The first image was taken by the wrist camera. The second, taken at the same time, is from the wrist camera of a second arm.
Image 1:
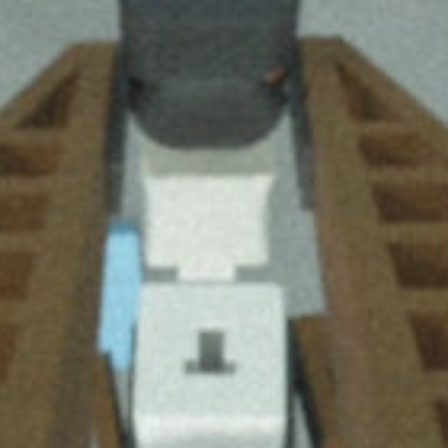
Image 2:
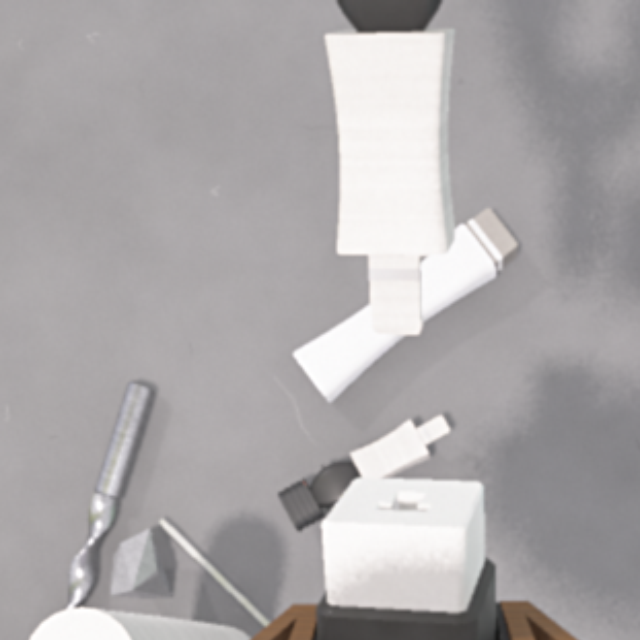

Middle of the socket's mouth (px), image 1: (210, 349)
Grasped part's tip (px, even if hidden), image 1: (205, 257)
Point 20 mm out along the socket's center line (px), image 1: (208, 275)
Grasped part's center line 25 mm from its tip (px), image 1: (207, 159)
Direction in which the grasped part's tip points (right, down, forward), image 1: [-0.02, 0.48, 0.88]
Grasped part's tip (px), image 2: (400, 328)
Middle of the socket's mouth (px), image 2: (405, 501)
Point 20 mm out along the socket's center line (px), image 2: (400, 338)
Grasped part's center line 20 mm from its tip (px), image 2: (394, 146)
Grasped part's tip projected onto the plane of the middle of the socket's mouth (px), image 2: (406, 496)
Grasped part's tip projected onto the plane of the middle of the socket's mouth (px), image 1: (208, 335)
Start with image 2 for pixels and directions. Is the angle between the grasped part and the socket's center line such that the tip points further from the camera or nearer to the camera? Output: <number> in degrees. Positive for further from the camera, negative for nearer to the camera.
+4
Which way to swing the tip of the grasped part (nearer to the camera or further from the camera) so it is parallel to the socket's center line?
Nearer
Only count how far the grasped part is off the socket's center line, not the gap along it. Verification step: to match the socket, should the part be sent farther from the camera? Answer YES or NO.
NO
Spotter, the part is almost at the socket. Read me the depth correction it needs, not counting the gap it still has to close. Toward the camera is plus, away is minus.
+1.8 mm
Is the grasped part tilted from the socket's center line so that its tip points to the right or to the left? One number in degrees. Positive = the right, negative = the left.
0
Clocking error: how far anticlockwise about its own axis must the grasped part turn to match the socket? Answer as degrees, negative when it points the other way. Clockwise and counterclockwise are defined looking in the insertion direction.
-2
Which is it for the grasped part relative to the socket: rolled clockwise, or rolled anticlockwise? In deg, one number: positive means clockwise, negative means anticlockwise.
-2
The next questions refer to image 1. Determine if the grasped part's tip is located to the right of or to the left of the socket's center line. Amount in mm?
Left, 0.2 mm
